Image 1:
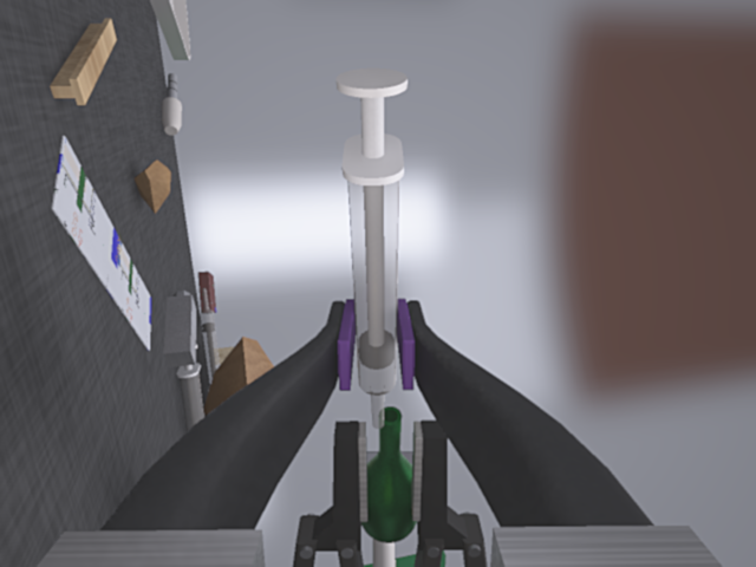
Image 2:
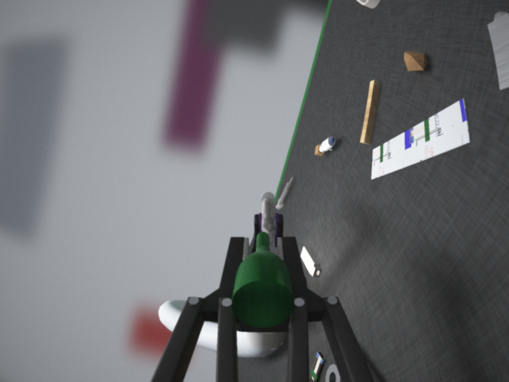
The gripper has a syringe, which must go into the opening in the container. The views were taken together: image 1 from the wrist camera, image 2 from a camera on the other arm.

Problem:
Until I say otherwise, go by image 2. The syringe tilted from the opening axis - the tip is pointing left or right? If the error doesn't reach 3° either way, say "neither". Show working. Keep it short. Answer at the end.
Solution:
Tip at (269, 243)
50 mm back along its center line: (268, 217)
If it were straight, that would be at (268, 217)
The difference has a component of 0.5 px right
At about 1.21 px/mm, that's 0.5 / 1.21 = 0.4 mm
Its tail end leans asin(0.4 / 50) = 0° that way
=> neither
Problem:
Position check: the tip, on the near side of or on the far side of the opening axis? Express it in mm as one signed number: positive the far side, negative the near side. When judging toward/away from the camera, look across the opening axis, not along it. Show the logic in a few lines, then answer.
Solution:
Tip at (269, 243), opening at (263, 237)
Gap along the axis ≈ 3.6 mm
Pushed straight in, it lands at (269, 246)
Its miss has a component of 8.7 px to the far side
Scale that way ≈ 1.44 px/mm
Offset = 8.7 / 1.44 = 6.0 mm
=> +6.0
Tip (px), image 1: (377, 424)
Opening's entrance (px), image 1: (390, 415)
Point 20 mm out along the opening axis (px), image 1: (391, 375)
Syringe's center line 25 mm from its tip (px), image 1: (377, 372)
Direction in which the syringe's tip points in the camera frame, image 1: [0.01, 0.78, 0.62]
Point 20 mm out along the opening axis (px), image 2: (263, 225)
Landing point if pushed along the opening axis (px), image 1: (378, 430)
